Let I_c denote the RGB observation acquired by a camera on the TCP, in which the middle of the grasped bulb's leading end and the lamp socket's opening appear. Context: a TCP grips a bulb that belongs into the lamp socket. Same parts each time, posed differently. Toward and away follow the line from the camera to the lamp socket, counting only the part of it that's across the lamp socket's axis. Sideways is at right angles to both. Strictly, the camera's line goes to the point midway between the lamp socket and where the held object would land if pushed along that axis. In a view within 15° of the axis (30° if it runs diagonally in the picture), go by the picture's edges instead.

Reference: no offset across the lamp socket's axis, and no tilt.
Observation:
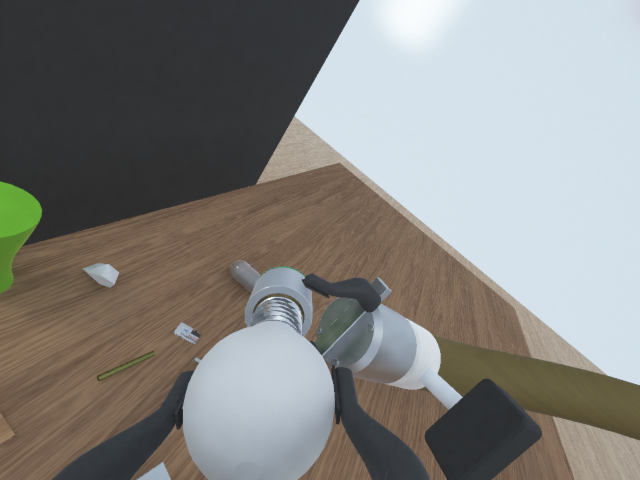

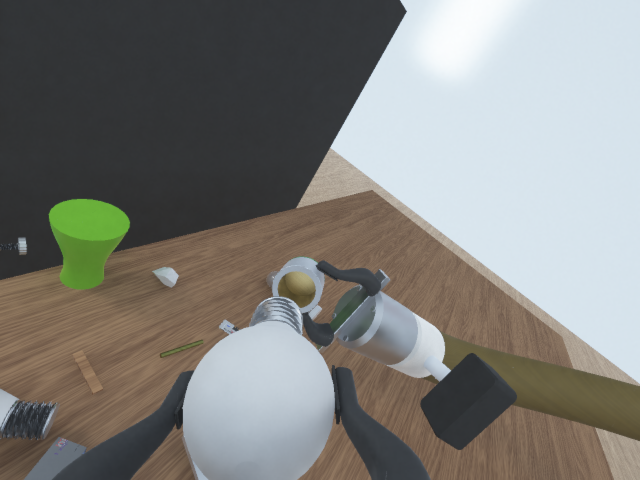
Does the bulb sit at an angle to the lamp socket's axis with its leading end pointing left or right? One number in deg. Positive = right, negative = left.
-9
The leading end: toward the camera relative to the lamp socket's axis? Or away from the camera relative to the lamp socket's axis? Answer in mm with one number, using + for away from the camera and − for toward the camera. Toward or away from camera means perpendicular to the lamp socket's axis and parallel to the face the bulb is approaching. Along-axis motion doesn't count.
-3

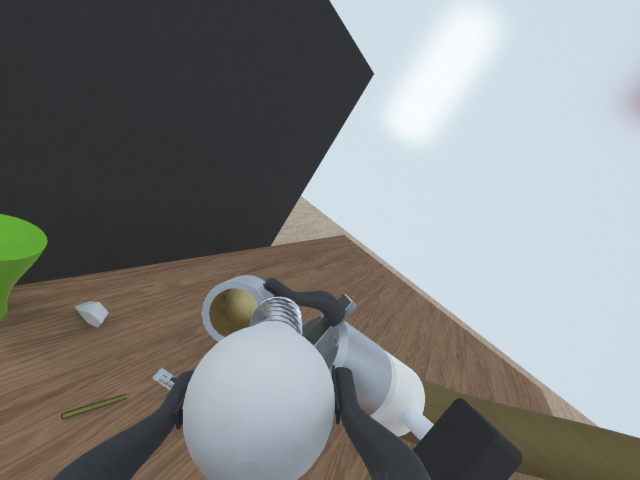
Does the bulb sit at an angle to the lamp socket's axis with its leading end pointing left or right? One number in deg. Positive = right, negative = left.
-2
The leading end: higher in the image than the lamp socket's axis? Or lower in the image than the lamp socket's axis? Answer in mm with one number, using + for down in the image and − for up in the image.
1

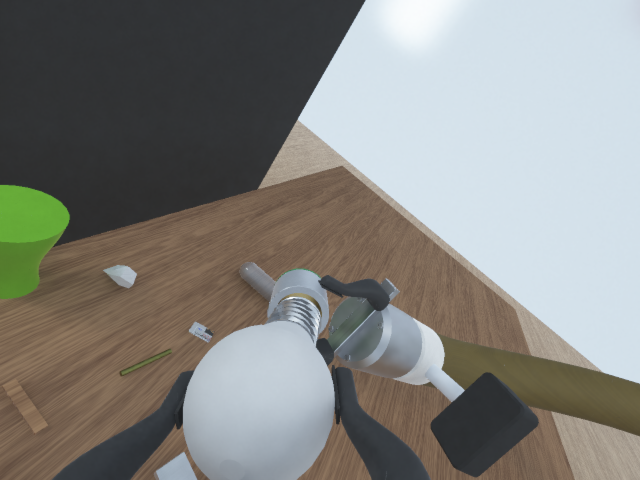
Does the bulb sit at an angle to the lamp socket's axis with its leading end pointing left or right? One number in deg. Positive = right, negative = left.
10
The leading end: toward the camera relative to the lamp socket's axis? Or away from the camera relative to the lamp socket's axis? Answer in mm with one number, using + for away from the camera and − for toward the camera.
-6

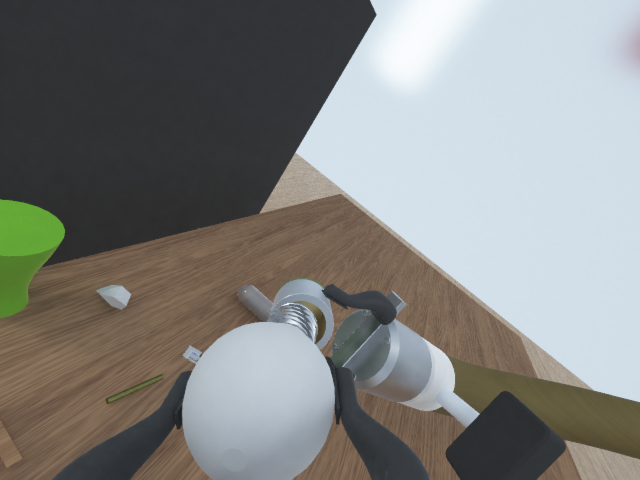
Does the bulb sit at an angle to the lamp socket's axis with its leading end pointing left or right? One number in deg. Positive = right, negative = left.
8
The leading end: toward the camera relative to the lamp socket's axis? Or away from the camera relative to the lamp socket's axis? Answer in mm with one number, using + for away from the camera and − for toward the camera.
-2

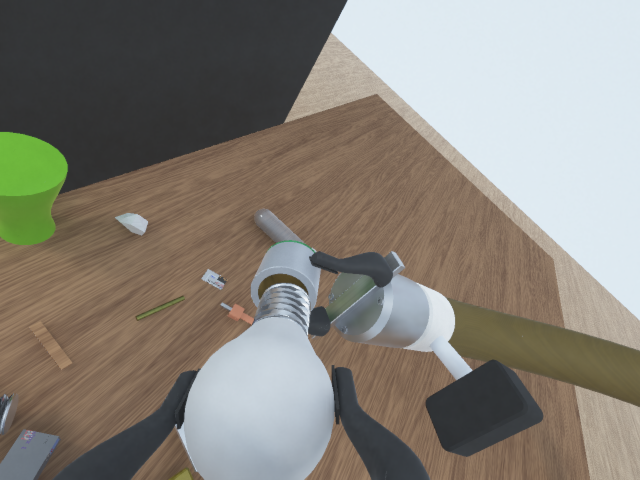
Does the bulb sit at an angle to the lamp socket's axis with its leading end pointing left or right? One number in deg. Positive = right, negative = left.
-2
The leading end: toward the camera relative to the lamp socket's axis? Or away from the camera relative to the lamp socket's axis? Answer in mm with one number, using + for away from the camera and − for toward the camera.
-1

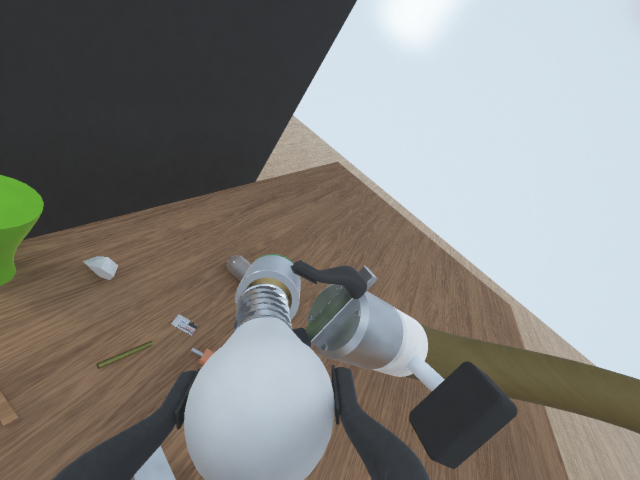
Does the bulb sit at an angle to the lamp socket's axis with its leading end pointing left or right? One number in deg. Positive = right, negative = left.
-11
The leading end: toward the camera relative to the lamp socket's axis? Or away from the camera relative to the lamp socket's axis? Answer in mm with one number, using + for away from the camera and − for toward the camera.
-5
